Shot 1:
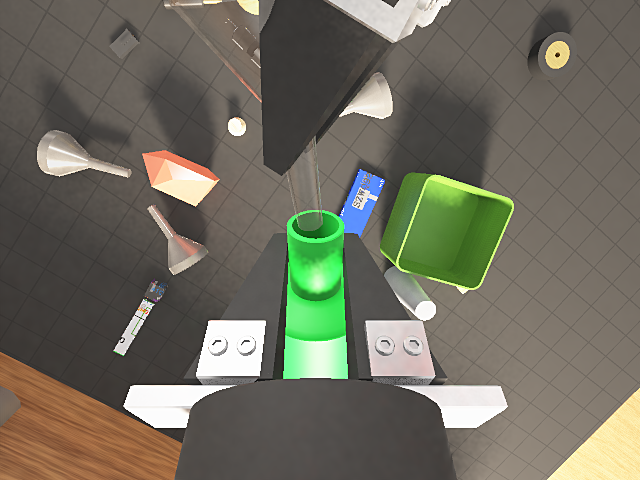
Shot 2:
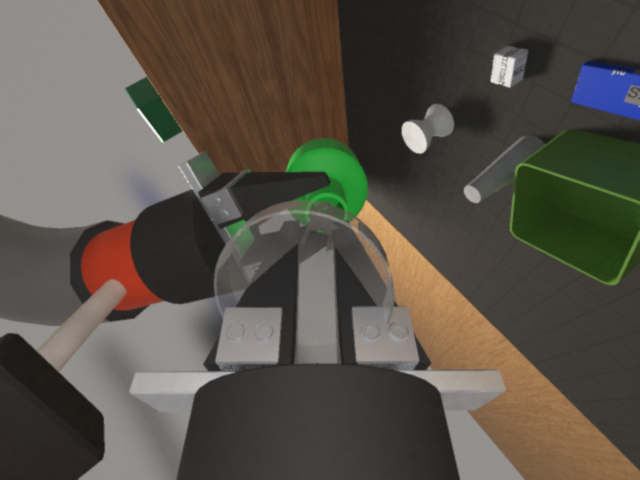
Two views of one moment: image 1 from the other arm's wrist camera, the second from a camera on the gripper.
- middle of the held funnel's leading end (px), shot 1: [310, 223]
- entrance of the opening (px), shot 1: [315, 224]
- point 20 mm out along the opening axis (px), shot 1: [315, 179]
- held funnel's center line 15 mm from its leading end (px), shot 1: [305, 191]
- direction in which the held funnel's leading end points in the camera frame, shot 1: [0.11, 0.76, 0.64]
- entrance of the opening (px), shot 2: [326, 214]
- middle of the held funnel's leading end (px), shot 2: [325, 211]
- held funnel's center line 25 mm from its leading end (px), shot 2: [320, 227]
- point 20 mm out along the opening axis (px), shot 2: [328, 229]
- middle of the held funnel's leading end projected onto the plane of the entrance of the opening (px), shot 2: [325, 210]
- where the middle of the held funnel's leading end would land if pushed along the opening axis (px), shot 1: [310, 224]
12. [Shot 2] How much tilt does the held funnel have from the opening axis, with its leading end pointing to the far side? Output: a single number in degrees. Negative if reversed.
4.9
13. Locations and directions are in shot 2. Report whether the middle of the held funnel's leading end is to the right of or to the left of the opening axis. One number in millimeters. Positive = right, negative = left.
-0.8
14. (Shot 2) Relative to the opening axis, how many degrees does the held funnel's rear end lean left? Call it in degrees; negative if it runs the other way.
5.6
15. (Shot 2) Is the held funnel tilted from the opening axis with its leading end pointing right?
yes
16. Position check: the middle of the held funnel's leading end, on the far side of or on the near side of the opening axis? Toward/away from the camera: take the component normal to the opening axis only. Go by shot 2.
near side
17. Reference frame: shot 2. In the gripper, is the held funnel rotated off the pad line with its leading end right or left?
right
